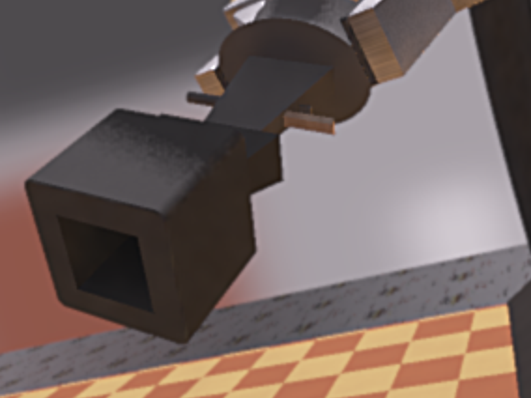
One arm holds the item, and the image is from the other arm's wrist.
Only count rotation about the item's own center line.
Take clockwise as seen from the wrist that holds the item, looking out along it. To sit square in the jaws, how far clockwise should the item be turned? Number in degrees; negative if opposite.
26
